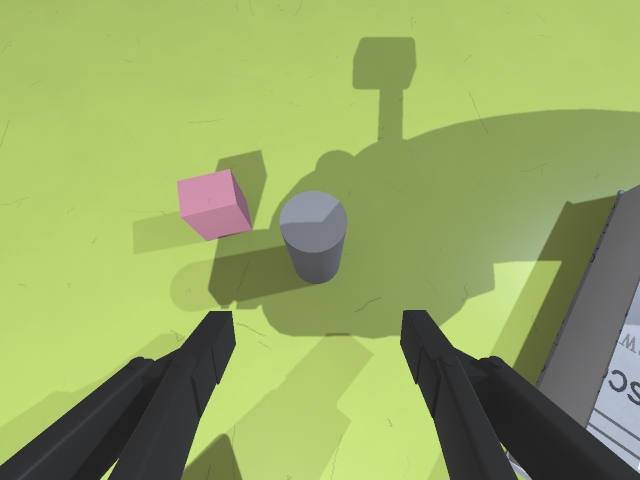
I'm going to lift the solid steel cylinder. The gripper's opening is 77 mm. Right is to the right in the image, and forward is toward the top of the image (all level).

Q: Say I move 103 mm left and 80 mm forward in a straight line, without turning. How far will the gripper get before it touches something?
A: About 39 mm
